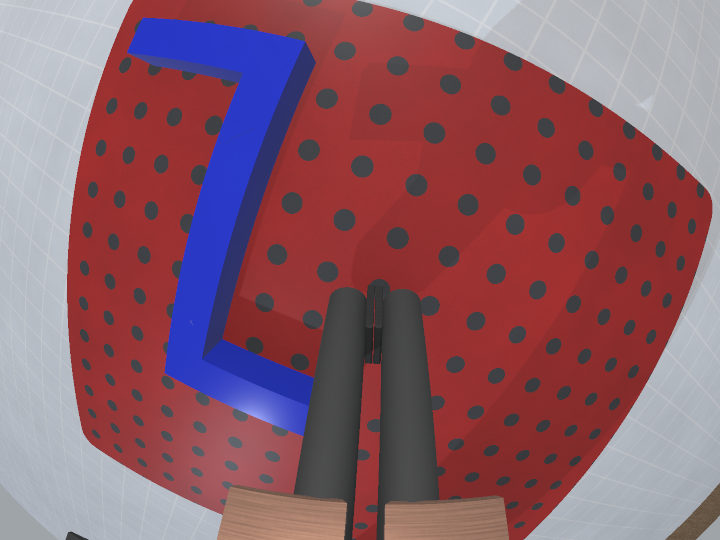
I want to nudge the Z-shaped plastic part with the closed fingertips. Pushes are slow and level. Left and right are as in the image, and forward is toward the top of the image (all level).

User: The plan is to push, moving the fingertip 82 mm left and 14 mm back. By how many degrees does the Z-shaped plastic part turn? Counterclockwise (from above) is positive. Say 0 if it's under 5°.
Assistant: -22

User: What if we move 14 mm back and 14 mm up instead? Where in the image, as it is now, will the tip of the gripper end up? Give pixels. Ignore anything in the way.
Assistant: (373, 364)
